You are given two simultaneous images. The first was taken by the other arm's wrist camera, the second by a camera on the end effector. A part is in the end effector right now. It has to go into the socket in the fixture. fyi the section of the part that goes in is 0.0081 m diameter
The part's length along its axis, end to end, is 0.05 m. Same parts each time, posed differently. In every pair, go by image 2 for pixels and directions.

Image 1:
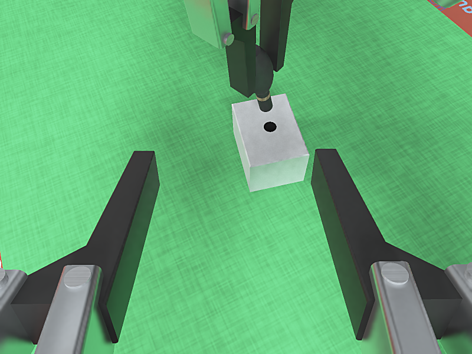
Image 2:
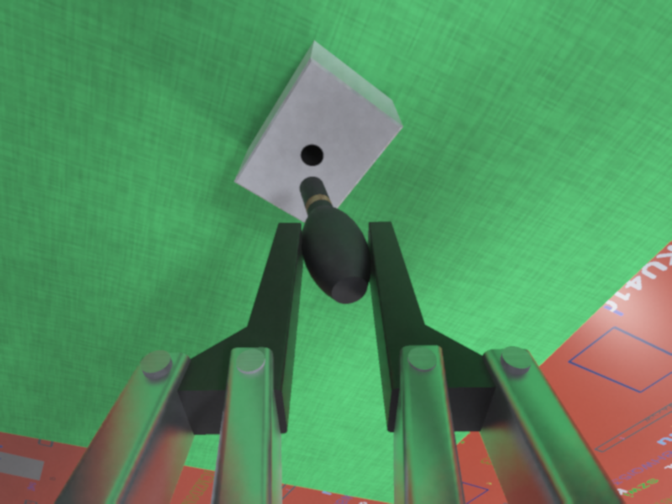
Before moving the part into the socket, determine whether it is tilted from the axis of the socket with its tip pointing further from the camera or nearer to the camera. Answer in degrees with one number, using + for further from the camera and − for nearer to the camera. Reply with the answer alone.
-1.0
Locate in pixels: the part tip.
(311, 186)

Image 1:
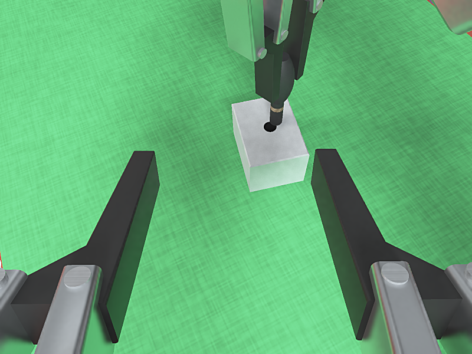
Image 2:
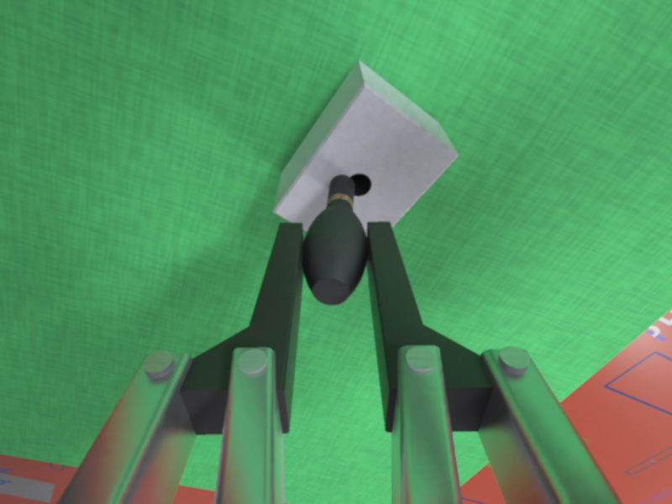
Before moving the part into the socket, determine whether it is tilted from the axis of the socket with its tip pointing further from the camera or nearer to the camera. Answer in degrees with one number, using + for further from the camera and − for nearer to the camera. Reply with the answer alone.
-2.5
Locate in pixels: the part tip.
(342, 185)

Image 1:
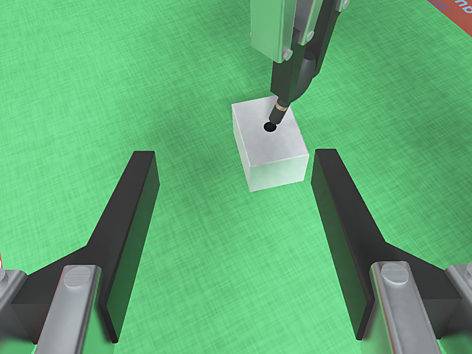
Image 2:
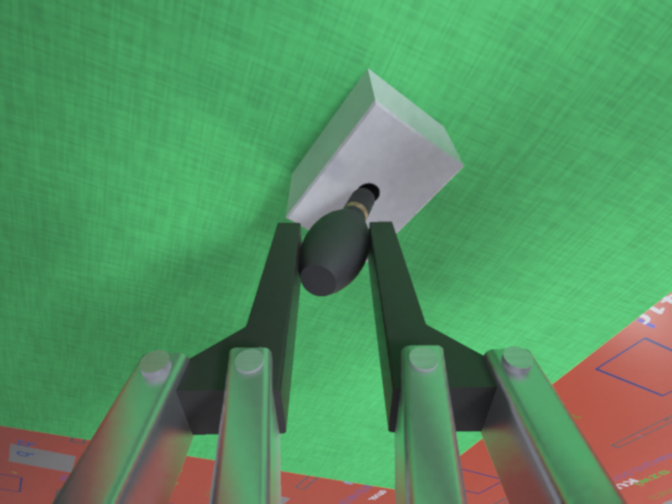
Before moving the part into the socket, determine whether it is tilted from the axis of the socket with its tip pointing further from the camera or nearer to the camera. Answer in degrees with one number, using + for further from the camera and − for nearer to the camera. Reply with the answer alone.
11.9
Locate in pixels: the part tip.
(362, 199)

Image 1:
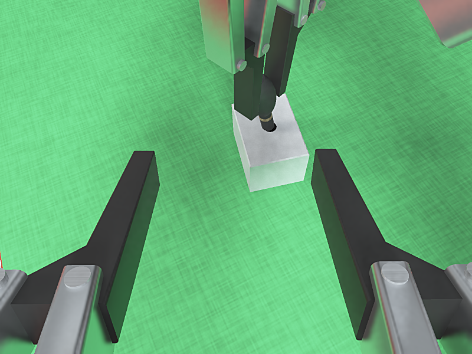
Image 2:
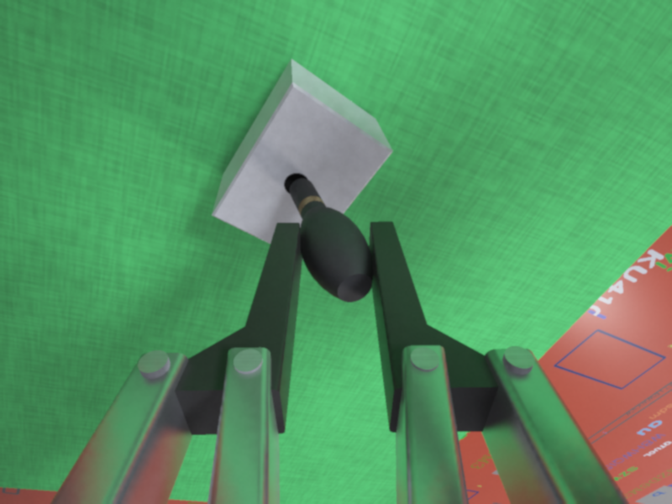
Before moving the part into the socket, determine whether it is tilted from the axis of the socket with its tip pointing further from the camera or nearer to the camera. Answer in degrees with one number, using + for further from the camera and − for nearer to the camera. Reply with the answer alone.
-1.1
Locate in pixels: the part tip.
(301, 189)
